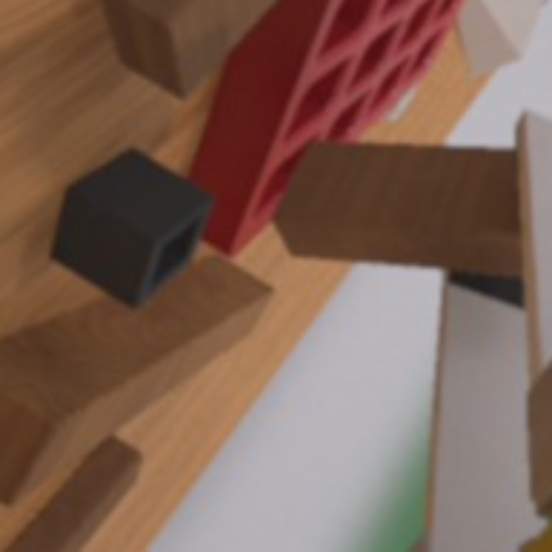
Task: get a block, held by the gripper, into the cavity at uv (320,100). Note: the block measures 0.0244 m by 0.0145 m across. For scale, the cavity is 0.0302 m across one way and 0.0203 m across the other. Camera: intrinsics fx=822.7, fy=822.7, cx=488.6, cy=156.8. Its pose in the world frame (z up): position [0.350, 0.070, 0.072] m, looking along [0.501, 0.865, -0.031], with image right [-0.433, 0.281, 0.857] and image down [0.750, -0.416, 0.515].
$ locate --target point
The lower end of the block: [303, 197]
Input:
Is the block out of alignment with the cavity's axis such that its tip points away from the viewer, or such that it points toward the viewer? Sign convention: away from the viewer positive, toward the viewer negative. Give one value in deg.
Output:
20

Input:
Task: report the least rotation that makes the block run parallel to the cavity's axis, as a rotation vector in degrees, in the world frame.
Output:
[0, 32, 0]

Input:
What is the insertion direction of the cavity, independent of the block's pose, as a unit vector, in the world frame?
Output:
[0.00, 0.00, -1.00]

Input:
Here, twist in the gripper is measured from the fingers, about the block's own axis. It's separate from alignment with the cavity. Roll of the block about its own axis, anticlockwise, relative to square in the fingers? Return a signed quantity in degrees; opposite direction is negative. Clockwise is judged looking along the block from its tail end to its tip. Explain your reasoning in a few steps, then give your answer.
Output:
Across its tip, its midline runs from [281, 239] to [323, 159]
Square in the fingers, that would run from [275, 223] to [327, 174]
So it's rolled about 20° anticlockwise
=> 20

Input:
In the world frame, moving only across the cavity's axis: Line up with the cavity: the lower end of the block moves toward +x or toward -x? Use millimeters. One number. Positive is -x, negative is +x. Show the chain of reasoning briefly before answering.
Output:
Move toward the bottom of the picture ≈ -22.3 mm, along [0.81, -0.58, 0.00]
Move away from the viewer ≈ 34.3 mm, along [0.58, 0.81, 0.00]
x: -22.3 × 0.81 + 34.3 × 0.58 = 1.8 mm
=> -1.8

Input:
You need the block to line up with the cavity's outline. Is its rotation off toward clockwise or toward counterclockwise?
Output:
It's off toward counterclockwise.

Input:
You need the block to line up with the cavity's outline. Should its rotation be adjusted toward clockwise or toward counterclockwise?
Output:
It should be adjusted toward clockwise.

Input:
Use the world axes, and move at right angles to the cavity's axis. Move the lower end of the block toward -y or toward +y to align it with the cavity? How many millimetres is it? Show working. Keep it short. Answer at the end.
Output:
Move toward the bottom of the picture ≈ -22.3 mm, along [0.81, -0.58, 0.00]
Move away from the viewer ≈ 34.3 mm, along [0.58, 0.81, 0.00]
y: -22.3 × -0.58 + 34.3 × 0.81 = 40.7 mm
=> 40.7 mm +y

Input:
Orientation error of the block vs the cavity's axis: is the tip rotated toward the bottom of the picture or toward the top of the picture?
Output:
Down

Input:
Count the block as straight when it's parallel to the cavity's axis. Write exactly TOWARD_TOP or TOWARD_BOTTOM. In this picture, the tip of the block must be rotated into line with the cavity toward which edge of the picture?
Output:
TOWARD_TOP

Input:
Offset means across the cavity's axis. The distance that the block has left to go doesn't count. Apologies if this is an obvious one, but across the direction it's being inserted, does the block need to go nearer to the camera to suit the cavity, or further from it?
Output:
further

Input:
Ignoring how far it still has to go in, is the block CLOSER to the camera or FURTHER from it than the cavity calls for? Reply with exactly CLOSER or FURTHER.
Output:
CLOSER
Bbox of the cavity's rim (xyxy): [280, 52, 356, 152]
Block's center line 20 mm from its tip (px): [385, 202]
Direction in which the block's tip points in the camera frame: [-0.95, -0.04, 0.29]
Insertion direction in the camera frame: [-0.86, -0.51, 0.03]
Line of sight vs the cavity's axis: 76°
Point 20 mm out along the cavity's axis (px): [383, 138]
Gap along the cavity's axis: 16.9 mm
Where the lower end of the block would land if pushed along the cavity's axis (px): [239, 158]
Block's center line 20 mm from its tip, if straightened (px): [379, 243]
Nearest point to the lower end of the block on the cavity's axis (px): [373, 132]
